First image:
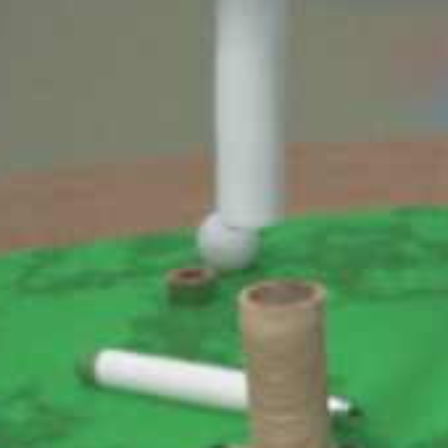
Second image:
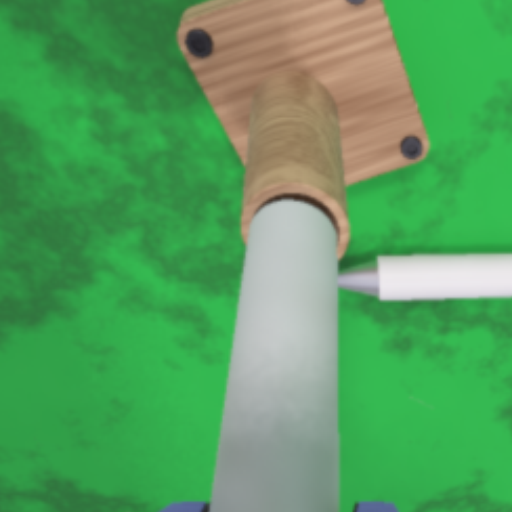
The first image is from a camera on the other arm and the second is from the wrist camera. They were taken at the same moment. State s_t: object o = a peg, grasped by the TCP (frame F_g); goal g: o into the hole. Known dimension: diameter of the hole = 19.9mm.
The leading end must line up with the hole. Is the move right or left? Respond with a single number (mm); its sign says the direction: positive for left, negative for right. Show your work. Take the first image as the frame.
Leading end at (250, 223), hole at (281, 293)
Gap along the axis ≈ 23.6 mm
Pushed straight in, it lands at (255, 309)
Its miss has a component of 26.9 px left
Scale that way ≈ 3.65 px/mm
Offset = 26.9 / 3.65 = 7.4 mm
So: -7.4
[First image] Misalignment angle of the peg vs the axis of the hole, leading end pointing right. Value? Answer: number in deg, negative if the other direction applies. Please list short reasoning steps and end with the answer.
Leading end at (250, 223)
50 mm back along its center line: (251, 27)
If it were straight, that would be at (244, 27)
The difference has a component of 6.8 px right
At about 4.11 px/mm, that's 6.8 / 4.11 = 1.7 mm
Its rear end leans asin(1.7 / 50) = 2° that way, so its leading end points left
So: -2
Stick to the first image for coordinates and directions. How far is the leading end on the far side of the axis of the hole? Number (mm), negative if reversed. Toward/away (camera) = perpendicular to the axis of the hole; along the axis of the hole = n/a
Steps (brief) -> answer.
The first image: leading end at (250, 223), hole at (281, 293)
The second image: leading end at (293, 236), hole at (296, 232)
Let g be the gap along the axis, d the offset away from the first image's camera, and s the offset to the right in the first image
s ≈ -7.4 mm
In the first image it looks 18.5 mm out along the axis: 0.94 g + 0.33 d + 0.01 s = 18.5
In the second image it looks -0.5 mm across the axis (right is positive): 0.58 d - 0.81 s = -0.5
Solving: g = 23.7 mm, d = -11.2 mm
So: -11.2
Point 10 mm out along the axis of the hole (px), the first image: (280, 259)
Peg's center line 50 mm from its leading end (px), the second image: (282, 412)
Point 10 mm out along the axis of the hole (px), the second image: (296, 256)
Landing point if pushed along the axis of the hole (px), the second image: (293, 178)
